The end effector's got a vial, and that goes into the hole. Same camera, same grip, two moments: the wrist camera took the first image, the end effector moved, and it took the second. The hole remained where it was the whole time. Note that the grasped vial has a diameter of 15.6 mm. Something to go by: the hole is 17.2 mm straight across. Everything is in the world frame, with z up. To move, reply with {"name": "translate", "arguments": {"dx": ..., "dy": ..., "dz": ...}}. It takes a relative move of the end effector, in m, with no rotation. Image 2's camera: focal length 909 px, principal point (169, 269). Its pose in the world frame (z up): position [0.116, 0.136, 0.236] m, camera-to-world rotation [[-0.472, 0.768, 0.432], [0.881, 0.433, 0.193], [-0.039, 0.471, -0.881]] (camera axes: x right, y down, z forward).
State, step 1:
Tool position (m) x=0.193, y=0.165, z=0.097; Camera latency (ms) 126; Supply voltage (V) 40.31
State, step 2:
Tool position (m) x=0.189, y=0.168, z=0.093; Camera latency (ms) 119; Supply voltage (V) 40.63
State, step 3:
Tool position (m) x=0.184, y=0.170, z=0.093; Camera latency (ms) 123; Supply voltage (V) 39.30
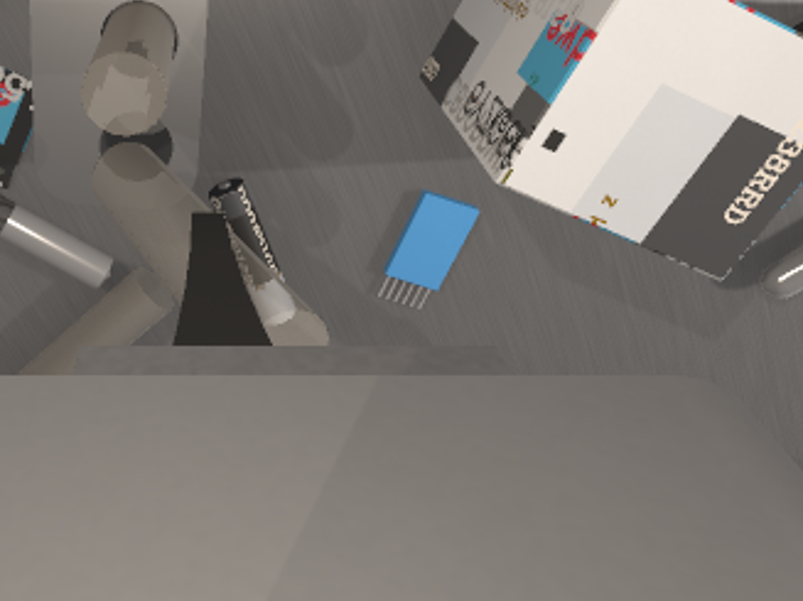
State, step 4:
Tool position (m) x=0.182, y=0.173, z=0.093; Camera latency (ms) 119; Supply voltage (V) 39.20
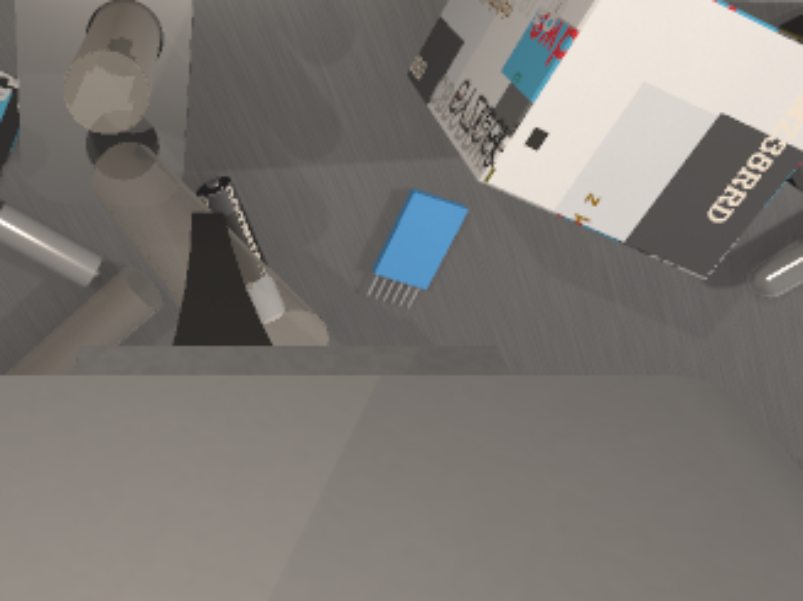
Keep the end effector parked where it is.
{"name": "translate", "arguments": {"dx": 0.000, "dy": 0.000, "dz": 0.000}}
